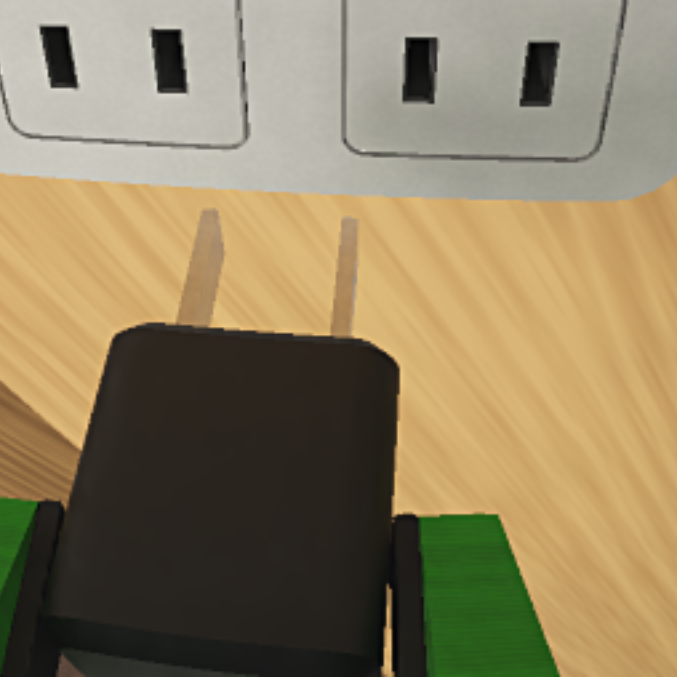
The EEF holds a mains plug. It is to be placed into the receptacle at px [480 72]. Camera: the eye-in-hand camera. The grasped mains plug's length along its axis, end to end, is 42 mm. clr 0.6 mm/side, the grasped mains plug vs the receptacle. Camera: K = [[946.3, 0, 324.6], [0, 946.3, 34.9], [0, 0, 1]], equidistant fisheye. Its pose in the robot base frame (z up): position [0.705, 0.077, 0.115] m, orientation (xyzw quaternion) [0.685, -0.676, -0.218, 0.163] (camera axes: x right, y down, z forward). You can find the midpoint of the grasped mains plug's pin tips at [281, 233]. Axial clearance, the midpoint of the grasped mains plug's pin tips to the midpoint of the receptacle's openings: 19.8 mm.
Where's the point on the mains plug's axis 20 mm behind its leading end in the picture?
[252, 423]
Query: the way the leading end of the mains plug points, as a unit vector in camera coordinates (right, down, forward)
[0.09, -0.62, 0.78]
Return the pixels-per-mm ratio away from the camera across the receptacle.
8.0
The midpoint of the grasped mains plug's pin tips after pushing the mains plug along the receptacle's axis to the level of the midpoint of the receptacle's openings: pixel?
[302, 109]
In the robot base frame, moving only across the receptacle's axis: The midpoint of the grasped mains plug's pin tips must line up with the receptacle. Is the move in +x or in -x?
+x
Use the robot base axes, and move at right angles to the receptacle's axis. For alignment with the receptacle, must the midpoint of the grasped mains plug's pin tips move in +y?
no
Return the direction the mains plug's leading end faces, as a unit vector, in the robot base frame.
[0.12, -0.01, -0.99]
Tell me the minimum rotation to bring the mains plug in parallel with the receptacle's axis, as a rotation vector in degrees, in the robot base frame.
[1, 7, 0]
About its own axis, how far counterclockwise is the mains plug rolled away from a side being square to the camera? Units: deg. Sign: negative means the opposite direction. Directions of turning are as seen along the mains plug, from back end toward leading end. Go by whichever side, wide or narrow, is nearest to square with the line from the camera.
9
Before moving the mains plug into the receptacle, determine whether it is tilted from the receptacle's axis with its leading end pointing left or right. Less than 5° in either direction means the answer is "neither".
neither
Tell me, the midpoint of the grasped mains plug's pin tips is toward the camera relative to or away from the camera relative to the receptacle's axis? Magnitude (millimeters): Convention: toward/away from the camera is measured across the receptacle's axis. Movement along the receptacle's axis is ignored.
5.5 mm away
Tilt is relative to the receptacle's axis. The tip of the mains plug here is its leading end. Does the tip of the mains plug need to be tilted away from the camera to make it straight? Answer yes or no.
yes
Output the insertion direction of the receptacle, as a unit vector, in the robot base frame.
[0.00, 0.00, -1.00]
